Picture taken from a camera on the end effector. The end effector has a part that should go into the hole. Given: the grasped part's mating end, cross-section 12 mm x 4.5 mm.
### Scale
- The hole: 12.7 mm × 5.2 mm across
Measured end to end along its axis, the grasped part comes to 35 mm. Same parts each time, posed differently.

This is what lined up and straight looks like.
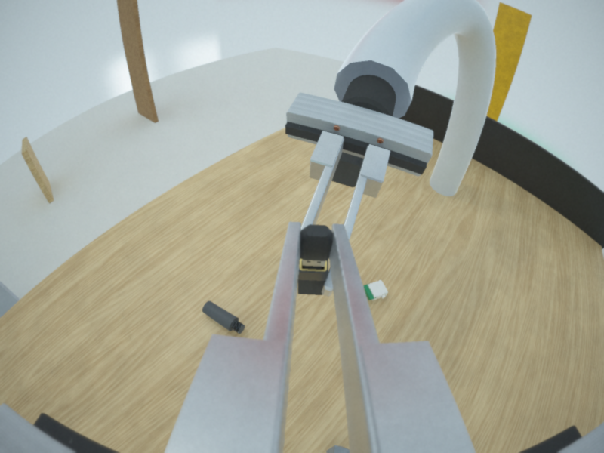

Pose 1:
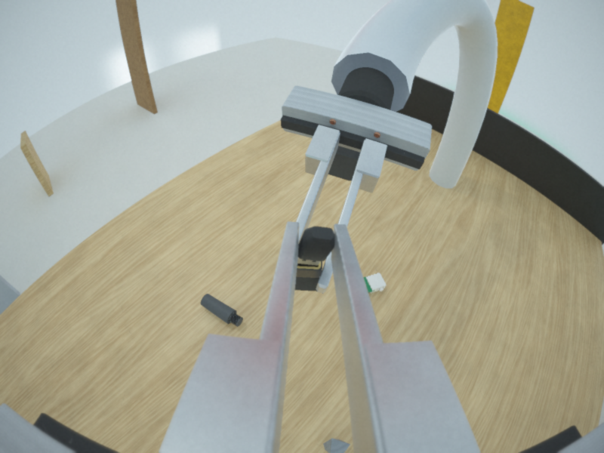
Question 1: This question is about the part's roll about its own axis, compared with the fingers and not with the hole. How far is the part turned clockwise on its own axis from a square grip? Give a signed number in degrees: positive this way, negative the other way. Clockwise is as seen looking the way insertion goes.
0.0
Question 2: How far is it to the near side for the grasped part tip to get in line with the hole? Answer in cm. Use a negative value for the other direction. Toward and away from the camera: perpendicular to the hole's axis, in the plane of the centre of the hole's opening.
0.0
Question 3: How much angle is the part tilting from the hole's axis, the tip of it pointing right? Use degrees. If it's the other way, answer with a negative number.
-9.5
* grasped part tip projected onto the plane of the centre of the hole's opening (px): (307, 262)
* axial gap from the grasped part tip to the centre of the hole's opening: 0.2 cm

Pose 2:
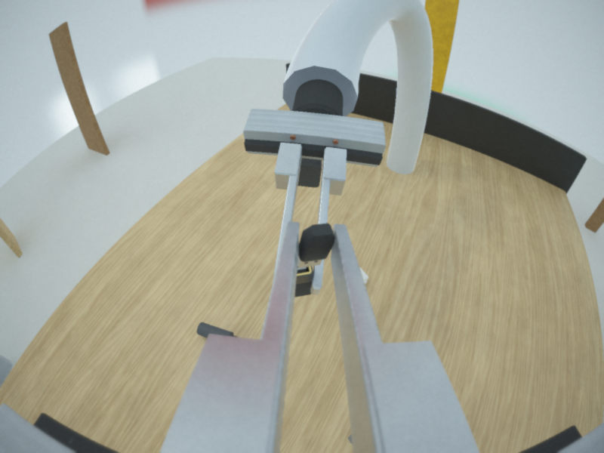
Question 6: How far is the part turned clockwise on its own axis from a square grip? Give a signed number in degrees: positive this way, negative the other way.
-14.8
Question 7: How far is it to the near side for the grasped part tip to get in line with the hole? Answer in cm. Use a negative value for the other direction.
-0.3
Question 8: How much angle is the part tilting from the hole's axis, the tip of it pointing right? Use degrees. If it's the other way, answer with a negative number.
-7.6
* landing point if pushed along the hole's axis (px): (307, 274)
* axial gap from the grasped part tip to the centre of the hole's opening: 1.8 cm

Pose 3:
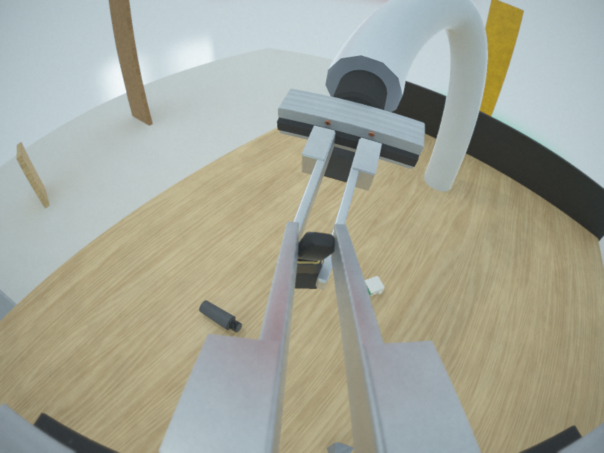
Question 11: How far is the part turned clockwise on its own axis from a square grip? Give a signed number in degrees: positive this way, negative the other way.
2.5
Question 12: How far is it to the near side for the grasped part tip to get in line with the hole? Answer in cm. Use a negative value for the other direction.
0.0
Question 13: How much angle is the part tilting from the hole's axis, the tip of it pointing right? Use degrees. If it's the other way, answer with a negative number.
-10.9
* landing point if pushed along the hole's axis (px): (306, 257)
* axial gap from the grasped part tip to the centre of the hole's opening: 0.2 cm

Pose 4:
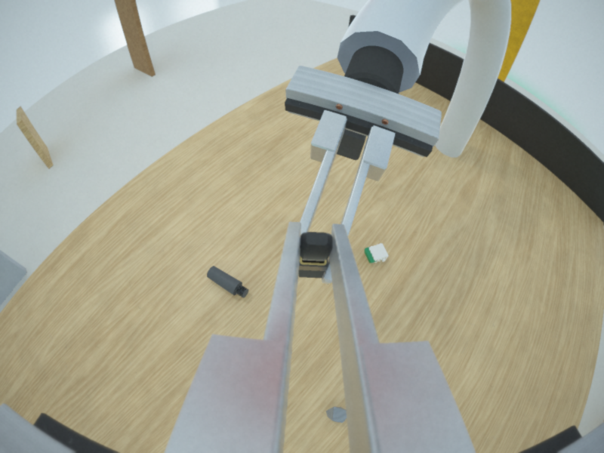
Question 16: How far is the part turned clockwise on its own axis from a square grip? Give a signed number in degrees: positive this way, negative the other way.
0.0
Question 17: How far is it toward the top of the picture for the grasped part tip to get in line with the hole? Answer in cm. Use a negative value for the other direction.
0.0
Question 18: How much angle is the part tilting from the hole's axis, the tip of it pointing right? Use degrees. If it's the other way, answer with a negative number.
0.1
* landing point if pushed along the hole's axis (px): (313, 258)
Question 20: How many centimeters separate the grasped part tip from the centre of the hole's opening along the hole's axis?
Can't tell exactly when looking along the axis: probably 0 to 1.7 cm. A look from the side would settle it.

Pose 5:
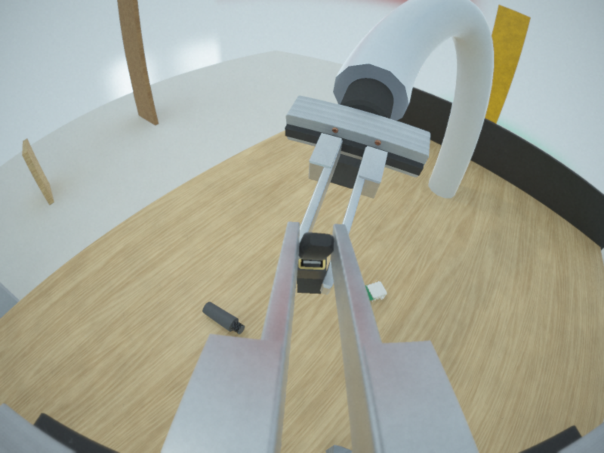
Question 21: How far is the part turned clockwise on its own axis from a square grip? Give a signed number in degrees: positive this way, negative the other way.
0.8
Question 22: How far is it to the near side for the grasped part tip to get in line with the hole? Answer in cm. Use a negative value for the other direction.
0.1
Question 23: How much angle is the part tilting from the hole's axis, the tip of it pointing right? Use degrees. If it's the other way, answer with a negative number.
-7.4
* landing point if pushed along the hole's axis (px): (308, 260)
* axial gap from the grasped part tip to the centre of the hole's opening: 0.6 cm

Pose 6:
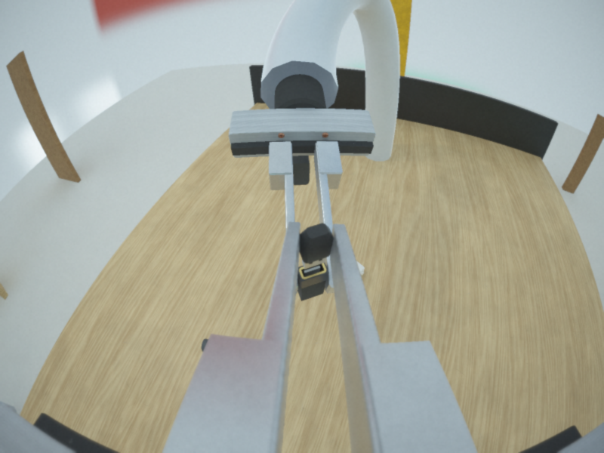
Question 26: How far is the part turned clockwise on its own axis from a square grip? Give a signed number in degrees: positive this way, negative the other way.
-22.5
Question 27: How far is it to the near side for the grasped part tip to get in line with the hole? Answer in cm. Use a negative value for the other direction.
0.0
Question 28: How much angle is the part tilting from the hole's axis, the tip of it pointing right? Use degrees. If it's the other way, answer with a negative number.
0.2
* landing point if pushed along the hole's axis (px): (312, 269)
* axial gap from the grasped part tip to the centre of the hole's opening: 1.1 cm

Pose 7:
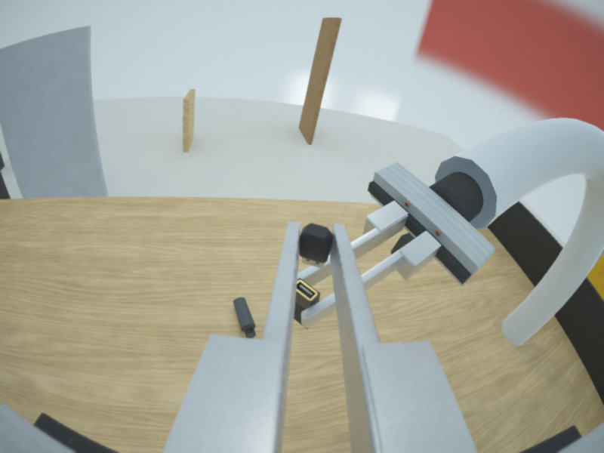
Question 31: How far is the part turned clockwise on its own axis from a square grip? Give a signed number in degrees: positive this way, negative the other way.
15.0
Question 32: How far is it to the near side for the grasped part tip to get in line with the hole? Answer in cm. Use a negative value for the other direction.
0.4
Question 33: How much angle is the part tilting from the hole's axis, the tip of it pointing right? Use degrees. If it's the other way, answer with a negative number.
0.1
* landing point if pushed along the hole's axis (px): (310, 284)
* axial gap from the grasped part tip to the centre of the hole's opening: 2.4 cm
